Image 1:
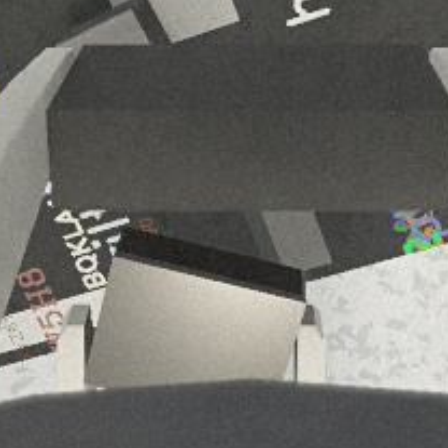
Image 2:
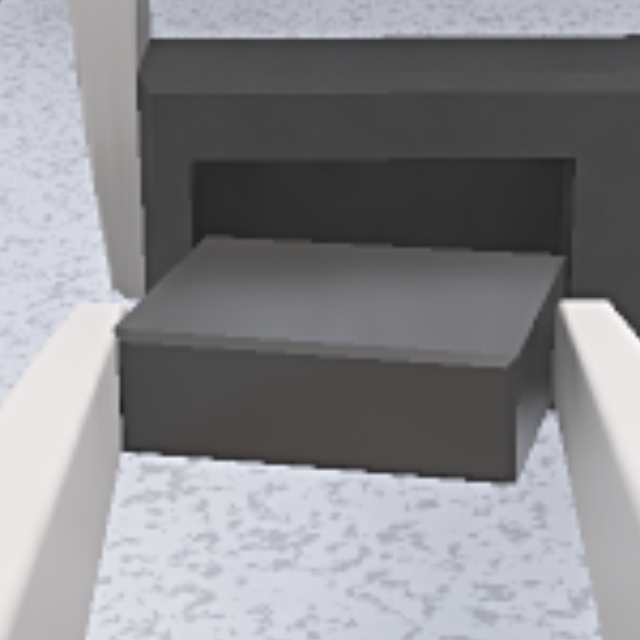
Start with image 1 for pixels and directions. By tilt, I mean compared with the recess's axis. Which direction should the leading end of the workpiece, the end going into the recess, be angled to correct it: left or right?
left
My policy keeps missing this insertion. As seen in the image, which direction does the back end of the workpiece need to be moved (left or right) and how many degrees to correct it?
Right, 14.4 degrees
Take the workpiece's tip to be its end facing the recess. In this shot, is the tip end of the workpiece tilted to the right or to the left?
It's tilted to the right.
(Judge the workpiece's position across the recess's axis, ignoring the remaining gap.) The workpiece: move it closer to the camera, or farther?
Closer
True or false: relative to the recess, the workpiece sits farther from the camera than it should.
True
